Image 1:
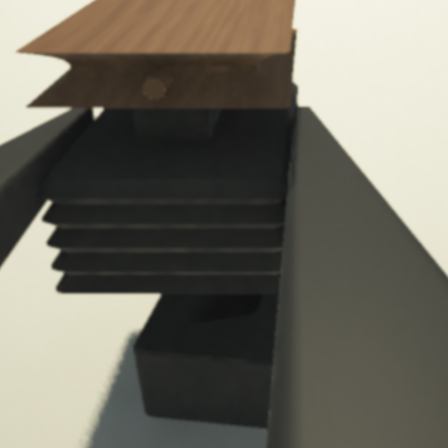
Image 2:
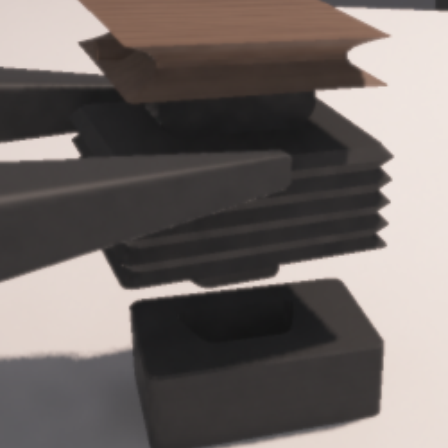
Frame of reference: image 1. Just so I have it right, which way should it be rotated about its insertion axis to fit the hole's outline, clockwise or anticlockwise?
Clockwise
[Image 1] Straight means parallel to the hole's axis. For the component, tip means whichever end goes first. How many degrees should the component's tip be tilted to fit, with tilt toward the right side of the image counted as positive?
2°
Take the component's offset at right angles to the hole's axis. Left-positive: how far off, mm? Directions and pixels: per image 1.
6.7 mm
